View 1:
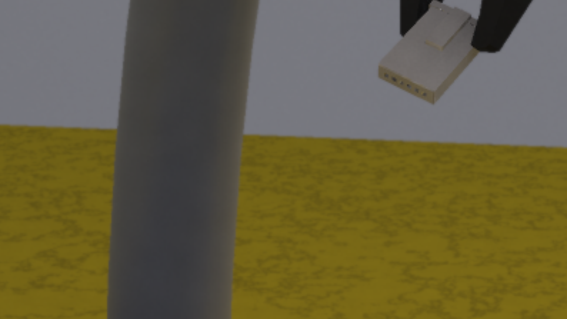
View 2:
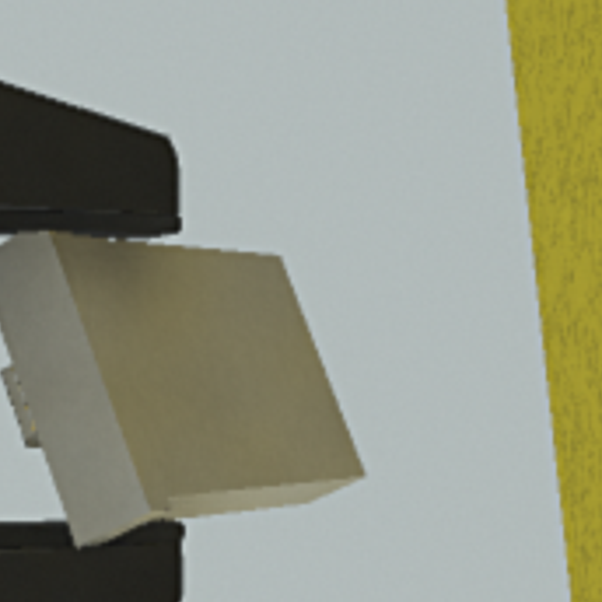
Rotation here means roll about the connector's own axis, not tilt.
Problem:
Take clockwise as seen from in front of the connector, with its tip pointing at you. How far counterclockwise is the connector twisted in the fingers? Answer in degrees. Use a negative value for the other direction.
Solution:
-23
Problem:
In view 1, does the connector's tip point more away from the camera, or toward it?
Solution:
Toward
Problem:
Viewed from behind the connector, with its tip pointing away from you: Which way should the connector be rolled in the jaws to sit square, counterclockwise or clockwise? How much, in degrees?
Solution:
Clockwise, 23°
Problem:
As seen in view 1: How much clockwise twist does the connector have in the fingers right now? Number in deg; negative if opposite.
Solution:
23
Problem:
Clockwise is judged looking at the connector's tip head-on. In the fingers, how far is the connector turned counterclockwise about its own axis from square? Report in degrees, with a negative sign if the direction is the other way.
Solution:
-23
